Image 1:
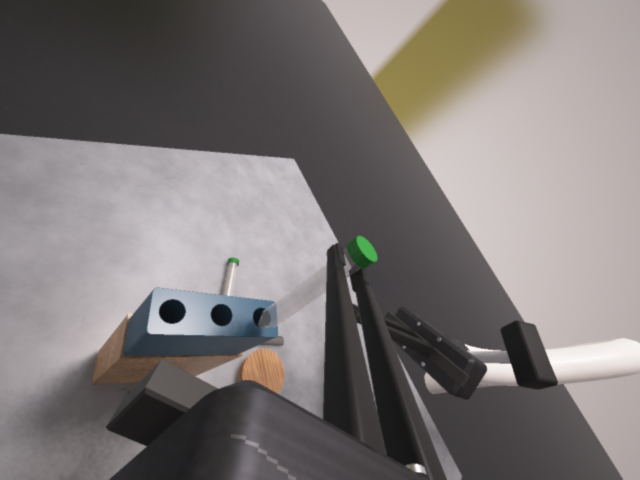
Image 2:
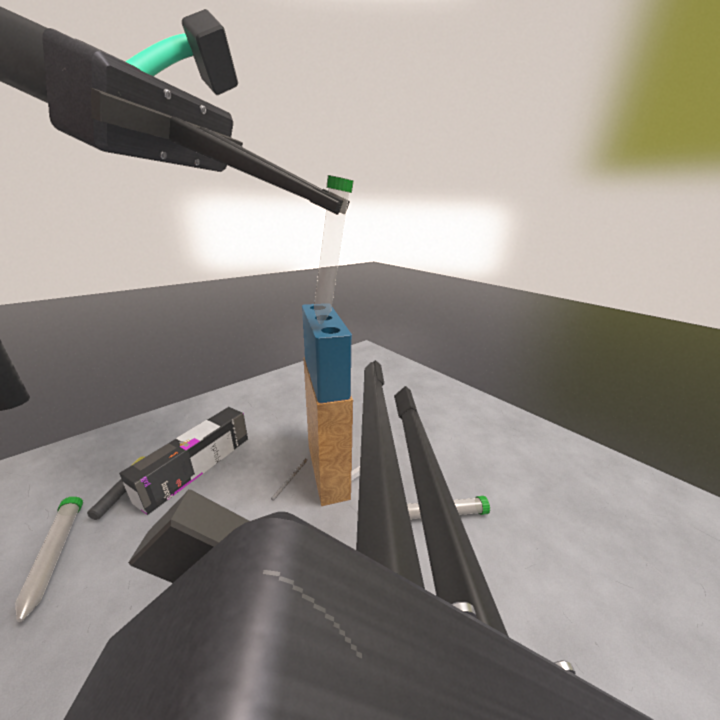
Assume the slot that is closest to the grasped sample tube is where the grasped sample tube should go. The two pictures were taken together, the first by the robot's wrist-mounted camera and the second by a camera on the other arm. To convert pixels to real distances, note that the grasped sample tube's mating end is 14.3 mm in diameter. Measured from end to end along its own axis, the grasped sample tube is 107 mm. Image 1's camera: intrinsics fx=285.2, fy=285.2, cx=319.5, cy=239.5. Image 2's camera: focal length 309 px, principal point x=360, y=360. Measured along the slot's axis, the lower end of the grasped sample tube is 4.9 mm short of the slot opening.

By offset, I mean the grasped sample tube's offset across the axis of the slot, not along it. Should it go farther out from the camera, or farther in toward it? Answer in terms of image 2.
Farther in toward the camera, 3.4 mm.
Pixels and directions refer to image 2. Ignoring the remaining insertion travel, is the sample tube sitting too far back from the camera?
Yes.
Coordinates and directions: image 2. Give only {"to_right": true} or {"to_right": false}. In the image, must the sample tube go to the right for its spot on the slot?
{"to_right": true}
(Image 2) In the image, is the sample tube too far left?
Yes
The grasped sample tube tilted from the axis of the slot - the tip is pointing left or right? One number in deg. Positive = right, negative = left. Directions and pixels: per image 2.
-9
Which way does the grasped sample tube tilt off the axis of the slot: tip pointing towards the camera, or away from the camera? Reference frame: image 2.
Away
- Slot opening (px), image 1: x=261, y=317
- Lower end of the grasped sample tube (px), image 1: x=260, y=325
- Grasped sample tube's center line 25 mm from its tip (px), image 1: x=280, y=311
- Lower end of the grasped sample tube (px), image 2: x=320, y=323
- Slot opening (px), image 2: x=330, y=330
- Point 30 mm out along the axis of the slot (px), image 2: x=330, y=294
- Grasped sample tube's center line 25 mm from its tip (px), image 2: x=324, y=294
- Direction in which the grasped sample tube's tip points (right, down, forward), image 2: [-0.19, 0.86, 0.47]
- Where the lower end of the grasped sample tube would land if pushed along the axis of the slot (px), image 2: x=320, y=328
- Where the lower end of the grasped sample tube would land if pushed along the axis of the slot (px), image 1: x=256, y=327
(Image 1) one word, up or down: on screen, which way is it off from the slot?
down
